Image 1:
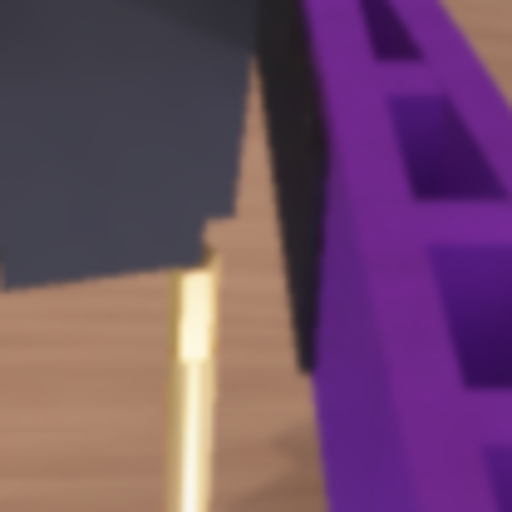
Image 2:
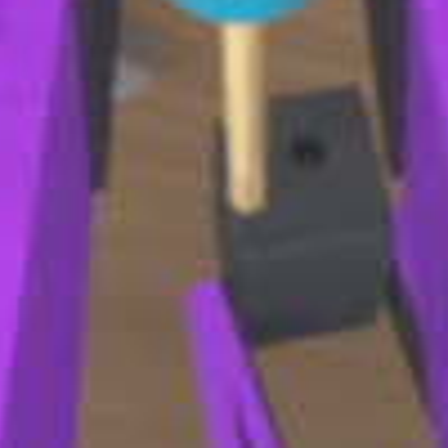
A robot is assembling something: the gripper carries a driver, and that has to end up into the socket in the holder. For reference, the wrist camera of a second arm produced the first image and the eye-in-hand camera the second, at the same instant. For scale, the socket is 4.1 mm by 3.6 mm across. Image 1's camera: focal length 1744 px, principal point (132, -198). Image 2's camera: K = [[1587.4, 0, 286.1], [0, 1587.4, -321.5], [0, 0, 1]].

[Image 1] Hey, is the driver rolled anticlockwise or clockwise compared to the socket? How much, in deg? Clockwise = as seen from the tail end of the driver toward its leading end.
Can't tell exactly from this view: somewhere between 10 deg clockwise and 19 deg anticlockwise. I'd look again from closer, or from another side.

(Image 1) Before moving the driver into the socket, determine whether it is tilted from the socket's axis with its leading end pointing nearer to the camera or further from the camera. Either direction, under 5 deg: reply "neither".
neither

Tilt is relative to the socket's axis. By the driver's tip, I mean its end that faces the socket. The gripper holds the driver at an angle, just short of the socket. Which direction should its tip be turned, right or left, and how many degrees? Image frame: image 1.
Right, 2 degrees

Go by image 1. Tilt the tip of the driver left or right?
Right

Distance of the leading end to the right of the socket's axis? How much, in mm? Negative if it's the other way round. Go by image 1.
8.0

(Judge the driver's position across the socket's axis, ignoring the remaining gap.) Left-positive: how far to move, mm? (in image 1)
8.0 mm

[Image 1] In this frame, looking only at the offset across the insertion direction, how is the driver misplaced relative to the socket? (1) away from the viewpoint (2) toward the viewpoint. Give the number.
2

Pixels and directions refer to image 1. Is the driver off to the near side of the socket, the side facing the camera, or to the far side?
near
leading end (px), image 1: (194, 254)
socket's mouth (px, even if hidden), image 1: (85, 202)
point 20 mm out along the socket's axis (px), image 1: (79, 371)
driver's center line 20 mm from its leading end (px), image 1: (188, 421)
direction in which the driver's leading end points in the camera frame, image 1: [0.00, -0.80, -0.60]
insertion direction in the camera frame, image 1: [0.04, -0.80, -0.60]
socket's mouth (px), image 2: (307, 152)
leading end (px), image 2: (248, 196)
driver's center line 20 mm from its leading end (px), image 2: (246, 115)
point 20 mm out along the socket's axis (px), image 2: (317, 65)
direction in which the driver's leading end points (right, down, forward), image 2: [-0.01, 0.63, 0.78]
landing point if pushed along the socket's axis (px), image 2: (248, 203)
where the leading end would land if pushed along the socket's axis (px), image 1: (195, 238)

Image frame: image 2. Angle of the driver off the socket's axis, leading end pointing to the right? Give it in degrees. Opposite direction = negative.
2

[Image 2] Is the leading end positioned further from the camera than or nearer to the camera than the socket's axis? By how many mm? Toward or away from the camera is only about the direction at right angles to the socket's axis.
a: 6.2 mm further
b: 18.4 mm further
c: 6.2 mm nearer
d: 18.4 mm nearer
c

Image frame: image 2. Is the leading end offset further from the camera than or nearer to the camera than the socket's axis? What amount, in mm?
nearer, 6.2 mm
